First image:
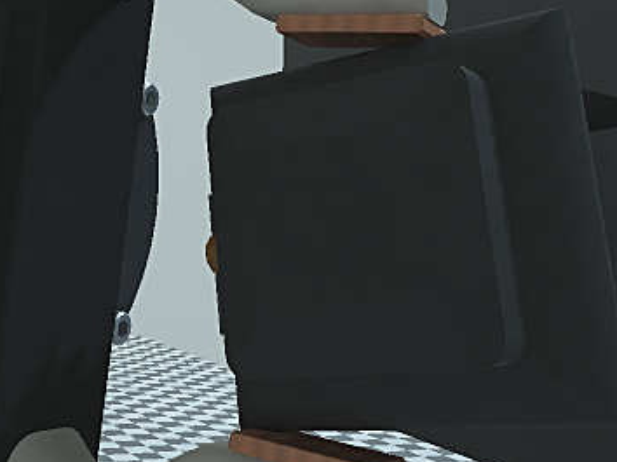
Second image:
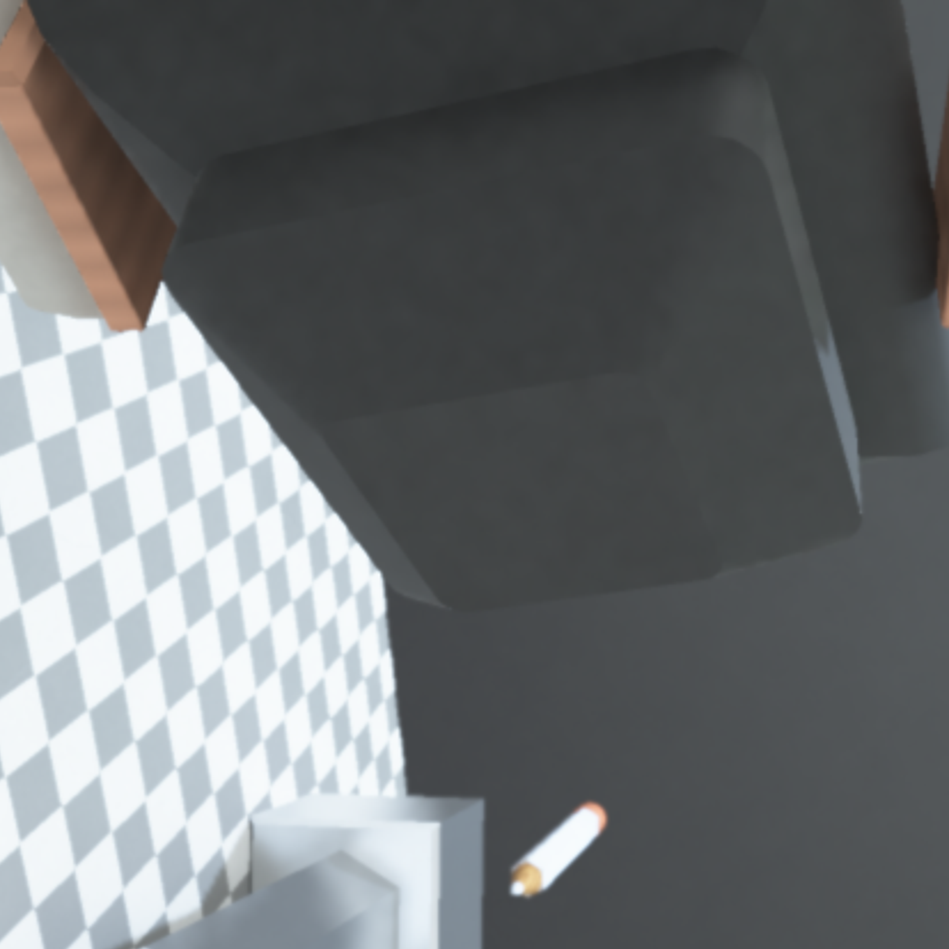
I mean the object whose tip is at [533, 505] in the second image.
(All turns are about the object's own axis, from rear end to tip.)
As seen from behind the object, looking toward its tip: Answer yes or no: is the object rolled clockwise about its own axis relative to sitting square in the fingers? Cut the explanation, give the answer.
yes
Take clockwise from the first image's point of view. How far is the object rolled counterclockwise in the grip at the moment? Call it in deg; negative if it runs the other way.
13
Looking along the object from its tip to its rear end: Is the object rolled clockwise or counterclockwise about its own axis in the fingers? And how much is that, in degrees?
13 deg counterclockwise
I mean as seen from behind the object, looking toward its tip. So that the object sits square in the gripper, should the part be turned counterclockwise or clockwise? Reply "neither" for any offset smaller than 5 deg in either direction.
counterclockwise
